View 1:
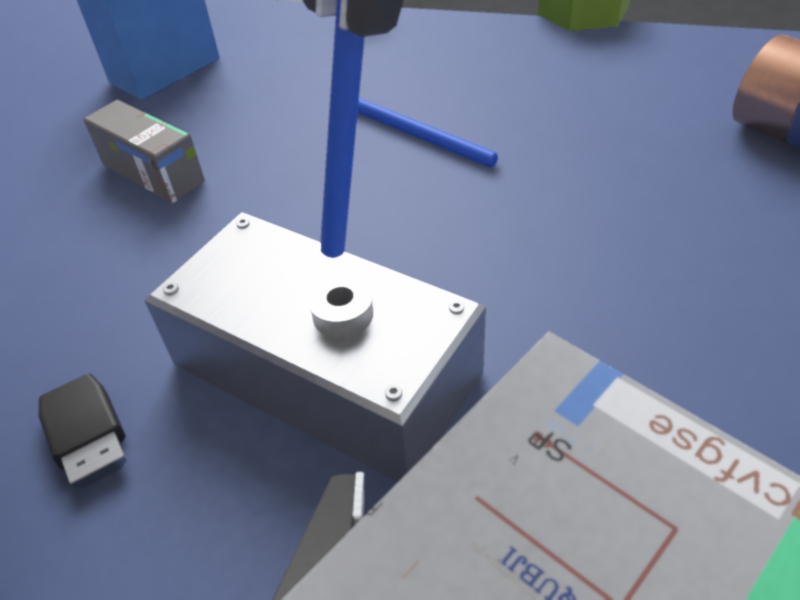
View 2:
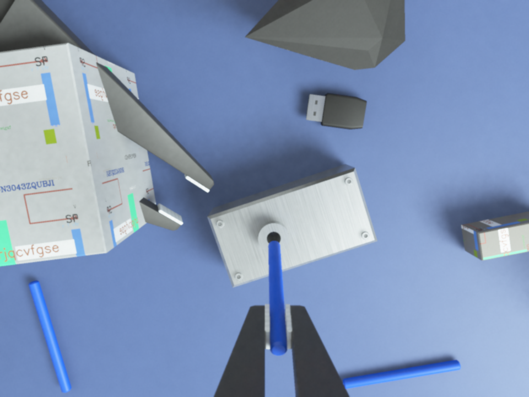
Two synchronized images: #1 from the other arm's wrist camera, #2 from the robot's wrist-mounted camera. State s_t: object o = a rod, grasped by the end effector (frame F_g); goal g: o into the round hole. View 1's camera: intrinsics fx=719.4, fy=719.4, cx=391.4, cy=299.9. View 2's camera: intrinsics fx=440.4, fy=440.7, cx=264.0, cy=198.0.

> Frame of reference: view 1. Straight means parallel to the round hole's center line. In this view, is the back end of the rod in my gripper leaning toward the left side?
No

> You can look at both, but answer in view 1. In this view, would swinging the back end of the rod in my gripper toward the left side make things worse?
No

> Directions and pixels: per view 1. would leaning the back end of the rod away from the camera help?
no
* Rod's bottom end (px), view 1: (332, 253)
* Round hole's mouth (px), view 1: (340, 296)
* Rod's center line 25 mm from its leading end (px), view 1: (339, 155)
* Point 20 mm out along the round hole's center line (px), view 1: (329, 235)
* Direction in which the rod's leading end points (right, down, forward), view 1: [-0.12, 0.79, 0.61]
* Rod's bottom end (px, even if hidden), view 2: (274, 245)
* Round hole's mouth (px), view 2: (273, 238)
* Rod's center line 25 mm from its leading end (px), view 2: (275, 273)
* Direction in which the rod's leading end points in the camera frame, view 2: [0.00, -0.38, 0.93]
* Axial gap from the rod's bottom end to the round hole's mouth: 14.6 mm
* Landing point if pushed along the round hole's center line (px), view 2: (273, 238)
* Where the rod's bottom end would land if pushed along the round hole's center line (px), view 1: (339, 296)

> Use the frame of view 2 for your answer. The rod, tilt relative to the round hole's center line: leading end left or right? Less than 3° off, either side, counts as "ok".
ok
